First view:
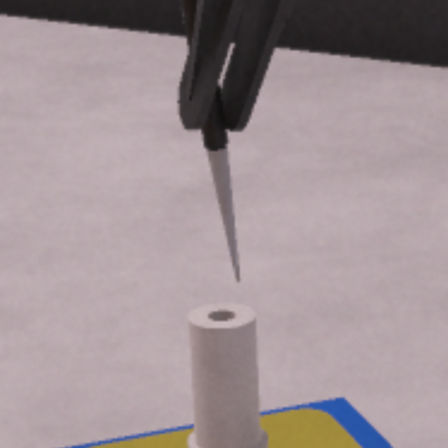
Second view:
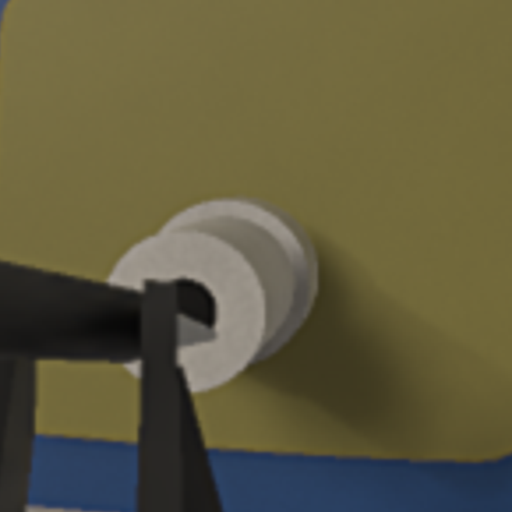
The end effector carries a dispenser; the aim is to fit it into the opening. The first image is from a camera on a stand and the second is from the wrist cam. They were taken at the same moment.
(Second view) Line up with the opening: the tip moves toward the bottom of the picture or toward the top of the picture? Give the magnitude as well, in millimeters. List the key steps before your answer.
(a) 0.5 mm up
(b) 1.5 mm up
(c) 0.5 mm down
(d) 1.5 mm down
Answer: Tip at (212, 335), opening at (183, 311)
Gap along the axis ≈ 9.3 mm
Pushed straight in, it lands at (224, 325)
Its miss has a component of 13.5 px toward the bottom of the picture
Scale that way ≈ 8.93 px/mm
Offset = 13.5 / 8.93 = 1.5 mm
So: b
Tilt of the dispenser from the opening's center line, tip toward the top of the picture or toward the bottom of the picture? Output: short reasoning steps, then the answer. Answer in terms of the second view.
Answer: Tip at (212, 335)
50 mm back along its center line: (81, 320)
If it were straight, that would be at (124, 409)
The difference has a component of 86.8 px toward the top of the picture
At about 12.79 px/mm, that's 86.8 / 12.79 = 6.8 mm
Its tail end leans asin(6.8 / 50) = 8° that way, so its tip points toward the bottom of the picture
So: Down
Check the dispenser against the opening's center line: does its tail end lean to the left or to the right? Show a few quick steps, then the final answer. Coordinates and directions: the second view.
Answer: Tip at (212, 335)
50 mm back along its center line: (81, 320)
If it were straight, that would be at (124, 409)
The difference has a component of 44.0 px to the left
At about 12.86 px/mm, that's 44.0 / 12.86 = 3.4 mm
Its tail end leans asin(3.4 / 50) = 4° that way, so its tip points to the right
So: Left
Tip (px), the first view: (238, 281)
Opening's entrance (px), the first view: (221, 315)
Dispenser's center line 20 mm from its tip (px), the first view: (226, 207)
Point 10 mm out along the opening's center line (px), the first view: (220, 280)
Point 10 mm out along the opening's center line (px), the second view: (168, 321)
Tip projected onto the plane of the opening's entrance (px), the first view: (239, 314)
